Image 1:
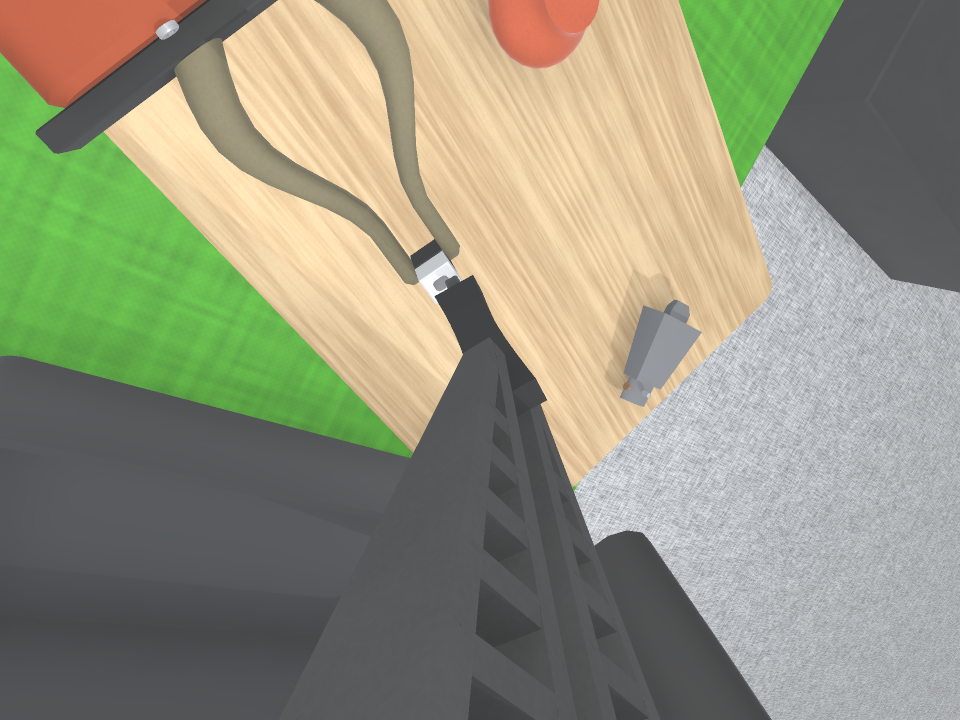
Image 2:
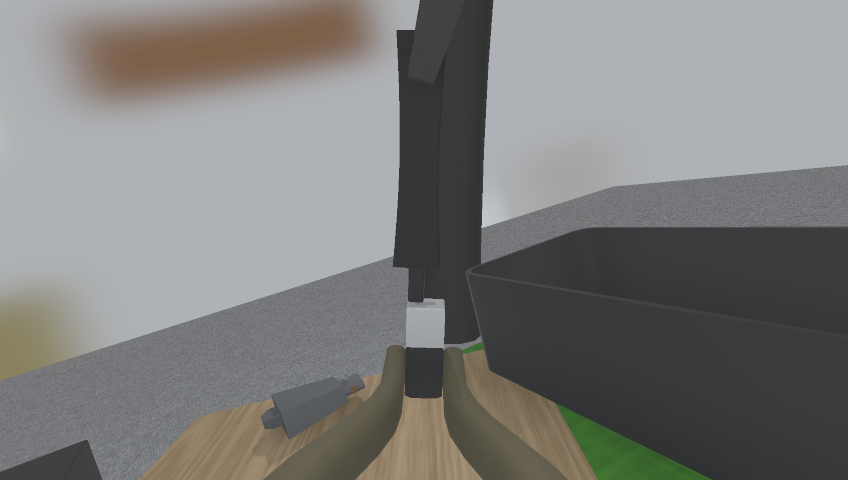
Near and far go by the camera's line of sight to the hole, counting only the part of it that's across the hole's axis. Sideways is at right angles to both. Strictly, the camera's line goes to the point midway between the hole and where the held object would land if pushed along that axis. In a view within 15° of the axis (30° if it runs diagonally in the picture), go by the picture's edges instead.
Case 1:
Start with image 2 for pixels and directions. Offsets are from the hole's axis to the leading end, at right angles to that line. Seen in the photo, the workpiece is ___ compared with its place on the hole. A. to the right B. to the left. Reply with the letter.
B
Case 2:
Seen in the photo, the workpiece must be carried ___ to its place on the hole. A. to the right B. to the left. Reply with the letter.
A
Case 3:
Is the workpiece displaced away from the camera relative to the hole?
Yes
